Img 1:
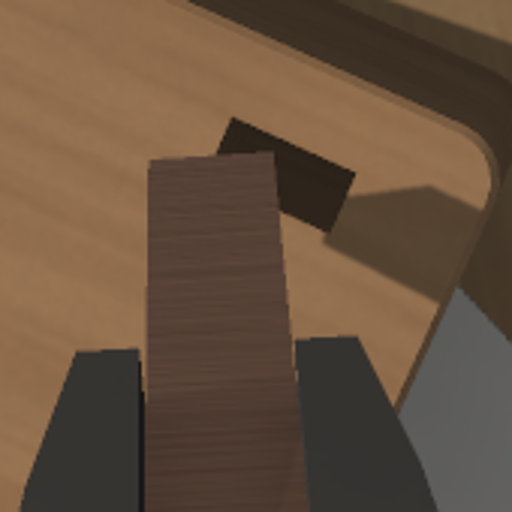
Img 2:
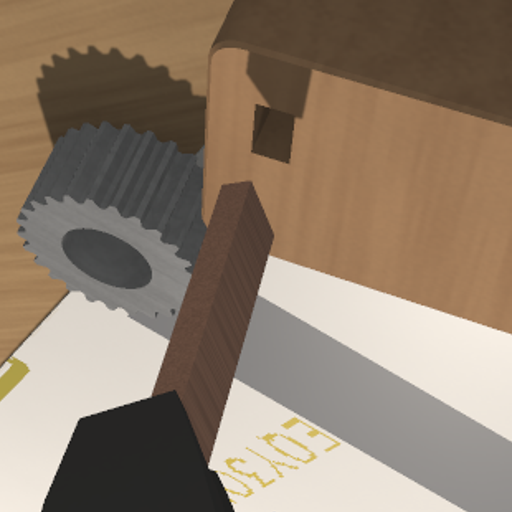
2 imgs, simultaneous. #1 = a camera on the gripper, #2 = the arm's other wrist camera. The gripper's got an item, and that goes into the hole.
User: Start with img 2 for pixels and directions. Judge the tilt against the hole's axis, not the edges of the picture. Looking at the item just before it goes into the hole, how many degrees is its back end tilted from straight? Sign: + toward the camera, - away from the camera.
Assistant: +16°

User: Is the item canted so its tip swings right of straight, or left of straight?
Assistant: Left

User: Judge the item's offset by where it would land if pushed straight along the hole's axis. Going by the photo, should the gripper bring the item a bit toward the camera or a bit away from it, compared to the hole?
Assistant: A bit toward the camera, 3.0 mm.

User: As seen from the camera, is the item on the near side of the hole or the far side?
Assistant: far

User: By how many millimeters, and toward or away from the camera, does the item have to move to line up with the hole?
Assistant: 3.0 mm toward the camera.

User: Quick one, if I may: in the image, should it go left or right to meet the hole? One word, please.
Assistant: left

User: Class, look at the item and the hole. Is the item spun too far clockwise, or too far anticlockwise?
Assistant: anticlockwise

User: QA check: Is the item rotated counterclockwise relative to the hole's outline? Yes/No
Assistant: Yes
